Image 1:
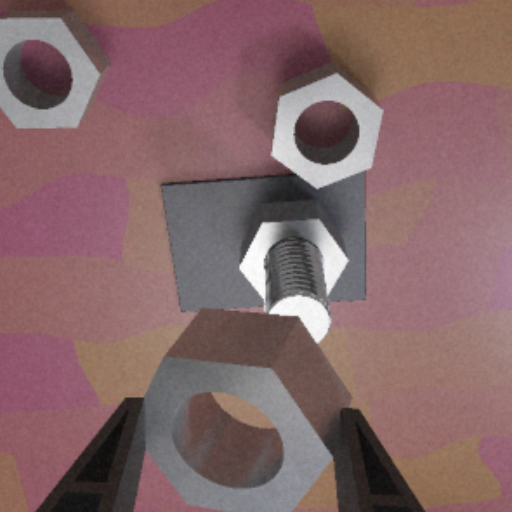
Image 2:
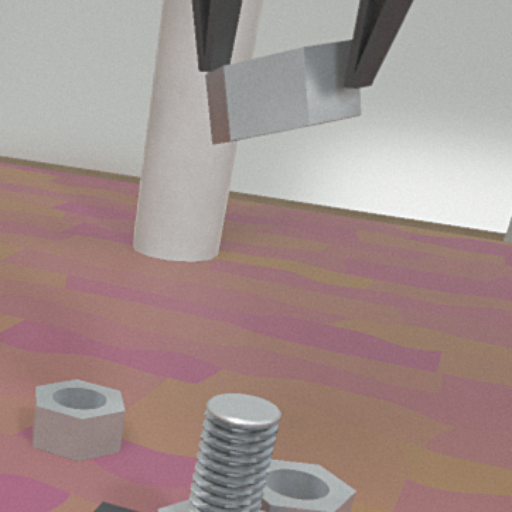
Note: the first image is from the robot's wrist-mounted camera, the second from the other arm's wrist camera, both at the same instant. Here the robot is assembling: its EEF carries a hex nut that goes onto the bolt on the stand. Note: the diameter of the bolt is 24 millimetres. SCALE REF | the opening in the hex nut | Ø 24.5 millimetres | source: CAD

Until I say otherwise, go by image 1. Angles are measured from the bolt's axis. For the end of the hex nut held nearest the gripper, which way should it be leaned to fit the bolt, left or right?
right

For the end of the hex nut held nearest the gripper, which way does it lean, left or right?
left

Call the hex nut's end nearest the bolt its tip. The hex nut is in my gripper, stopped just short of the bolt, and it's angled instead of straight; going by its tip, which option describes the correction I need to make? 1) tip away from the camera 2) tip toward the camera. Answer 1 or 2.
2

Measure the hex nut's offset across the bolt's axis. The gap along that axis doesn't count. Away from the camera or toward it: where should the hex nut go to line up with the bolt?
Away from it

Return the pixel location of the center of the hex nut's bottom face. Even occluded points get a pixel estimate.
[256, 384]

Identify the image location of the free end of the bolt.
[298, 323]

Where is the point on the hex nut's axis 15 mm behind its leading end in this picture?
[235, 425]

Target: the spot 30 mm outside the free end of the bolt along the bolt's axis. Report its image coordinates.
[302, 375]

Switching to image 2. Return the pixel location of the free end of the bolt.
[244, 407]

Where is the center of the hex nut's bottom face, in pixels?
[283, 130]

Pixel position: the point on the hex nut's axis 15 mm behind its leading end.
[279, 77]

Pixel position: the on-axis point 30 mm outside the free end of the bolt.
[262, 314]

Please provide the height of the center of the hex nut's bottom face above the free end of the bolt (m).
0.076

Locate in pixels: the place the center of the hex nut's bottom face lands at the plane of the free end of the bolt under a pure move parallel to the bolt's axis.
[237, 367]

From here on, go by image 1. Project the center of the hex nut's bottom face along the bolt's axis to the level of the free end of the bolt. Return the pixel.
[259, 240]
